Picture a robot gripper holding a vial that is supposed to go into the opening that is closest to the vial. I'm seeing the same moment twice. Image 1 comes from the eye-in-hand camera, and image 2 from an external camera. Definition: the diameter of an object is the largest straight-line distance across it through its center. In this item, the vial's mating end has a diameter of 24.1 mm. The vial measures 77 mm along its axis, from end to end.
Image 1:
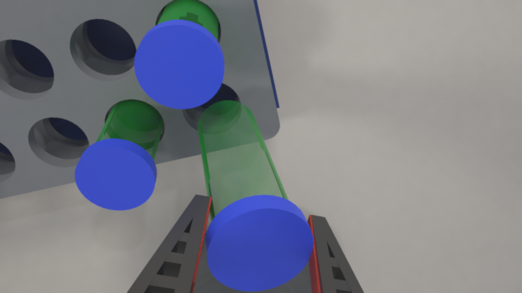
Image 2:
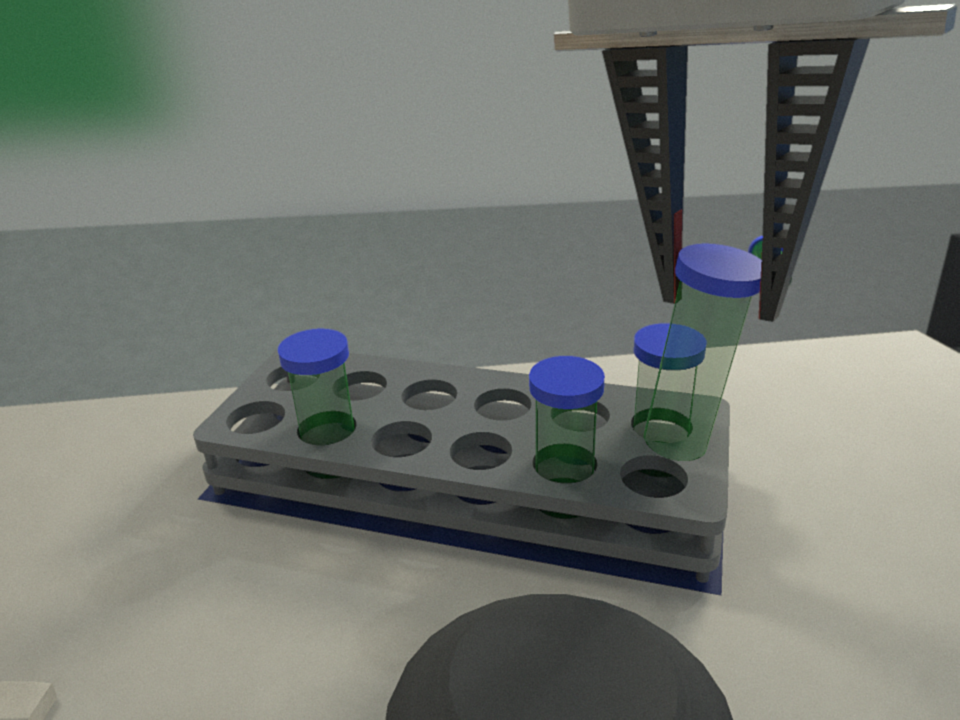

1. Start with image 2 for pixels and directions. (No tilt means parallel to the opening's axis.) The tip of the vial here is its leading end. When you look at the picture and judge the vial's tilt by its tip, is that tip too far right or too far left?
The tip is too far left.
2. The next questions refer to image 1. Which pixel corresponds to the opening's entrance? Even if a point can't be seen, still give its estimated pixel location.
[211, 108]
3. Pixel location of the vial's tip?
[226, 126]
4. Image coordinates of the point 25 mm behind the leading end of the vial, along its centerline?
[234, 155]
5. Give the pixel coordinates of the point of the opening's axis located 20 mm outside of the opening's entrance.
[210, 129]
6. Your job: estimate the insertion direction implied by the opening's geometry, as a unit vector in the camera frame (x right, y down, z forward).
[-0.08, -0.51, 0.85]
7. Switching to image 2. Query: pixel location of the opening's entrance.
[653, 475]
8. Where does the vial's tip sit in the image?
[674, 442]
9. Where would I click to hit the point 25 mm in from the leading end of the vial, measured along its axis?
[688, 389]
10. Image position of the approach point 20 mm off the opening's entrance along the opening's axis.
[657, 435]
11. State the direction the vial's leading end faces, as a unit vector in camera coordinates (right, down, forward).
[-0.08, 0.84, 0.53]
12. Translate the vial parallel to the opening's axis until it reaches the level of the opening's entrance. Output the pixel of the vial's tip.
[670, 479]
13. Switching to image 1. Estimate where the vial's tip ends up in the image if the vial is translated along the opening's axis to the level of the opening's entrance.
[226, 107]
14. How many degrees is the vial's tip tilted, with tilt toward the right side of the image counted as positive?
-6°
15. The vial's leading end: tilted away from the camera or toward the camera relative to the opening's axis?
Away
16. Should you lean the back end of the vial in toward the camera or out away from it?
away
